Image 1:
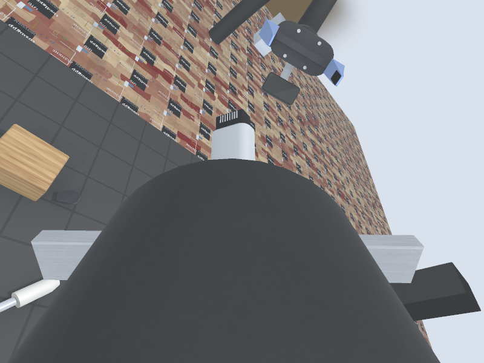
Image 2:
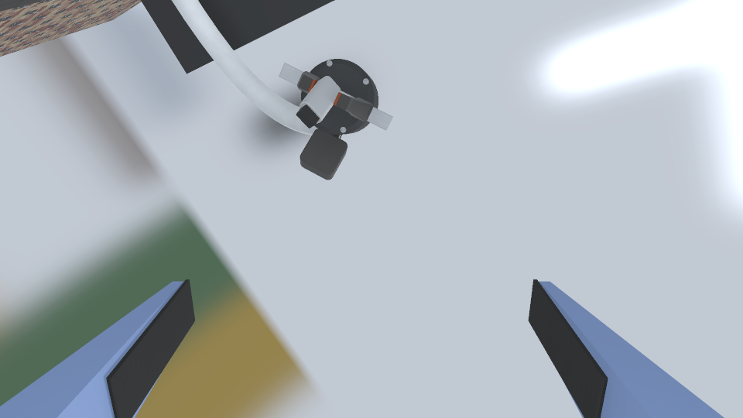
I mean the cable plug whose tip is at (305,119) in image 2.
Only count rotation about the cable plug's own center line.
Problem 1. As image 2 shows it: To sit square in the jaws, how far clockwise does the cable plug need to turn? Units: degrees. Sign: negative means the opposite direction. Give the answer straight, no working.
-30.3

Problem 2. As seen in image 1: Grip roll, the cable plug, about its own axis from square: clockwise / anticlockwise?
Anticlockwise

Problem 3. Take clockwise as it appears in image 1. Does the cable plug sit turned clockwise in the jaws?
No

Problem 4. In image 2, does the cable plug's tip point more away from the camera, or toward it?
Toward
